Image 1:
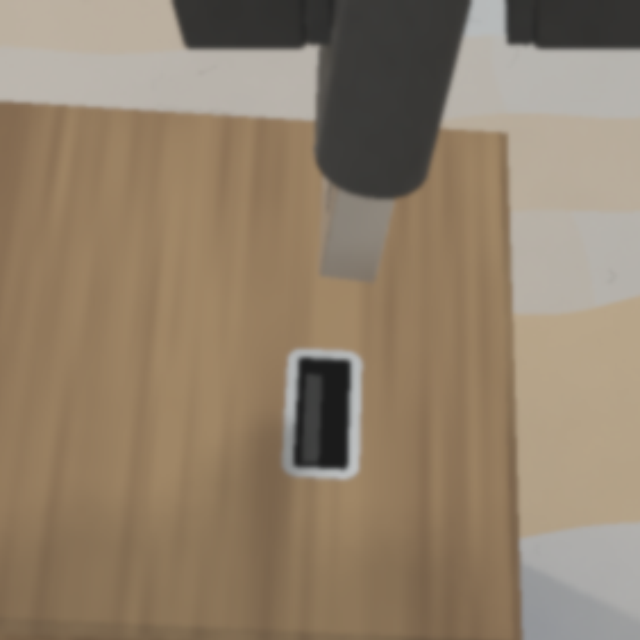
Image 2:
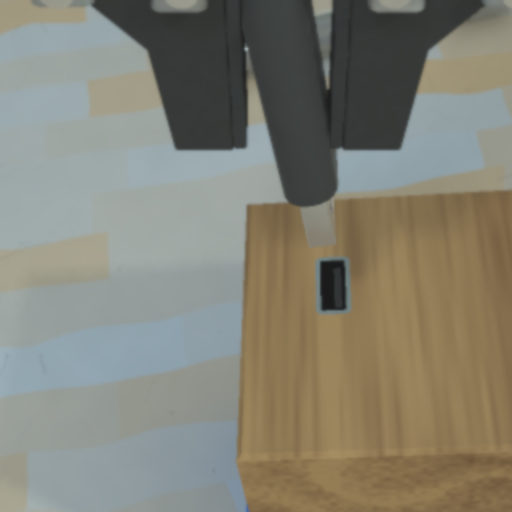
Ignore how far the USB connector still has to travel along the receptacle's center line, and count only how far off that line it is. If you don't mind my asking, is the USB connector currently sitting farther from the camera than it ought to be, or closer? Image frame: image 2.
closer
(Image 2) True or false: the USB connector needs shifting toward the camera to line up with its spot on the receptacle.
False
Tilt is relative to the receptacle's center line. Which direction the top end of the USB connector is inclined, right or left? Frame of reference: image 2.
It is inclined to the left.
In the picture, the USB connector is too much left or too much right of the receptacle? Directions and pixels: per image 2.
Too much left
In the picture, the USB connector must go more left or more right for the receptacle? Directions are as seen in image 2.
More right
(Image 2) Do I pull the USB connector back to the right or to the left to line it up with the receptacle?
right
